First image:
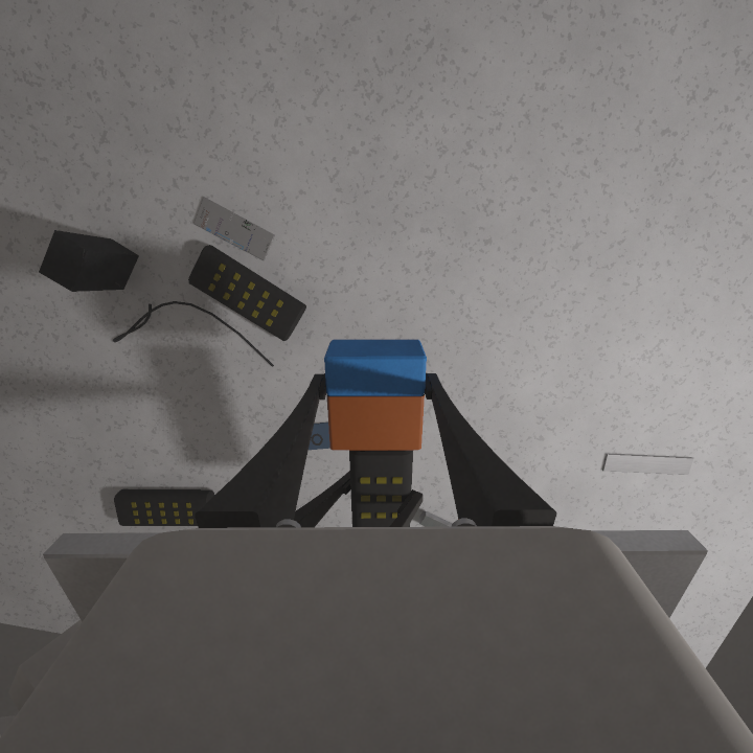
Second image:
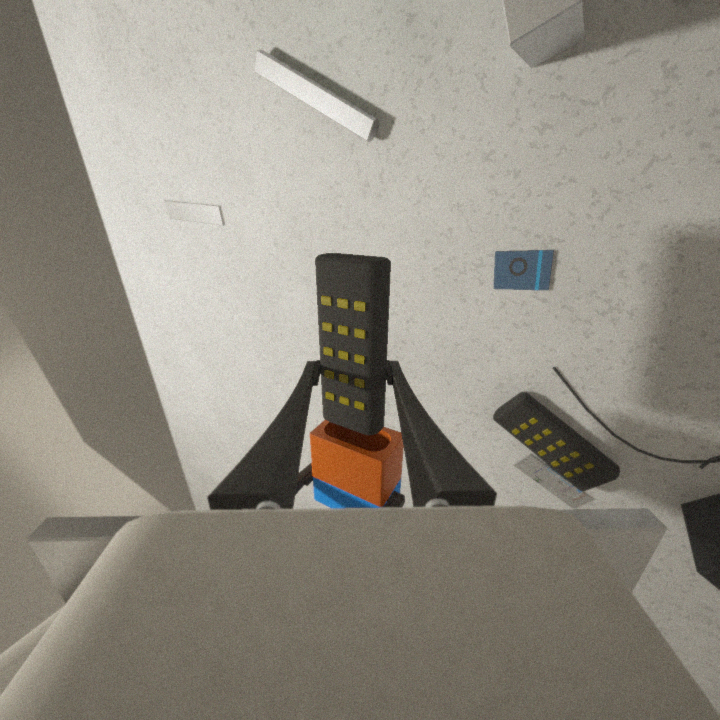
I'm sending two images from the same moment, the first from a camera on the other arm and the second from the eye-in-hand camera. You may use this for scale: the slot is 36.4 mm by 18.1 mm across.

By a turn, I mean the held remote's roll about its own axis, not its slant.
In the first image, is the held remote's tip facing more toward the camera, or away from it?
Toward

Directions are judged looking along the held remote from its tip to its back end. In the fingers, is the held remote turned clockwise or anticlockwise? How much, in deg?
Anticlockwise, 31.0 degrees

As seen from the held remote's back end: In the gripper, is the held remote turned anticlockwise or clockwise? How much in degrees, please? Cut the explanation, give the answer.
Clockwise, 31.0 degrees

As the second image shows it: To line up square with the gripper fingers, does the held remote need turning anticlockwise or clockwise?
Anticlockwise
